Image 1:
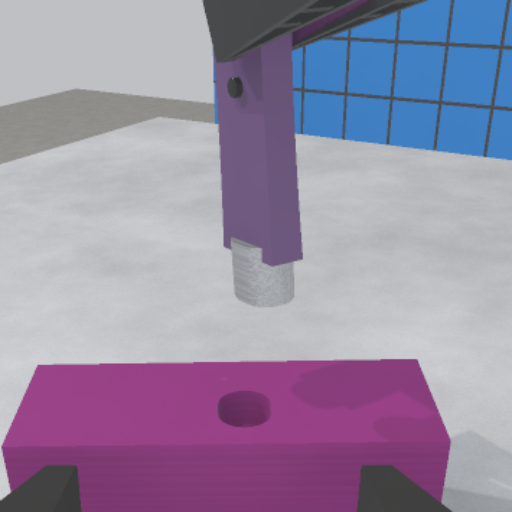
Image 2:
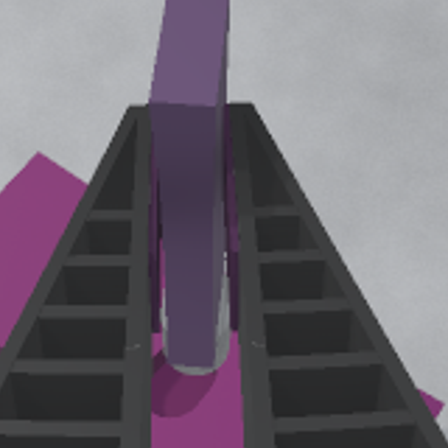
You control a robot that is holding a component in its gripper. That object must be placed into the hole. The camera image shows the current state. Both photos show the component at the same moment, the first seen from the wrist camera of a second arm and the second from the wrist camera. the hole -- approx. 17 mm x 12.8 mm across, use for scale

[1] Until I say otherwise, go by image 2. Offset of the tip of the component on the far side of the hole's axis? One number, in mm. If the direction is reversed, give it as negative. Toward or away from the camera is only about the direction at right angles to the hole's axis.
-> -2.3
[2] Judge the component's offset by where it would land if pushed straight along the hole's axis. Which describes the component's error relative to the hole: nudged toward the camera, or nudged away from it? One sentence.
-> It's nudged toward the camera.
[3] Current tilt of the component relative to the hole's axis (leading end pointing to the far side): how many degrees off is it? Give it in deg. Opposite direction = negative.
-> -6
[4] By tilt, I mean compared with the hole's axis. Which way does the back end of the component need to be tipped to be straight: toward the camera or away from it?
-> The back end needs to be tipped toward the camera.
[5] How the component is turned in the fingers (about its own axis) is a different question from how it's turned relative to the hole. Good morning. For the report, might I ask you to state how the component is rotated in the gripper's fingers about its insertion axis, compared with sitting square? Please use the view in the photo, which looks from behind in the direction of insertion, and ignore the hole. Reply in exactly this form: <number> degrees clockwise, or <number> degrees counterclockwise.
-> 7 degrees clockwise
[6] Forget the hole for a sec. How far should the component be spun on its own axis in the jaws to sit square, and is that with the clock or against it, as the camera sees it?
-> 7 degrees against the clock
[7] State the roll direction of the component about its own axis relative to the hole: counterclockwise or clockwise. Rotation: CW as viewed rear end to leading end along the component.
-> counterclockwise
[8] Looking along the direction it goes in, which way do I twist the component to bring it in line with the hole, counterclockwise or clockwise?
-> Twist it 30° clockwise.
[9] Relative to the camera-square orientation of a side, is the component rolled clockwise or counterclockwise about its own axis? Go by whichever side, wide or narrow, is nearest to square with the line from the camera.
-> clockwise
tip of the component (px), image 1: (264, 296)
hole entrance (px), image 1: (244, 408)
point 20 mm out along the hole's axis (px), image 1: (243, 332)
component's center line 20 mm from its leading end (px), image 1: (259, 205)
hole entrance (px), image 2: (177, 378)
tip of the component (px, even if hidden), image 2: (197, 337)
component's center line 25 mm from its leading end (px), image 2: (196, 265)
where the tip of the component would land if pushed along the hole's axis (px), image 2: (199, 388)
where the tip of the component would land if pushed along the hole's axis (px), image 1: (263, 406)
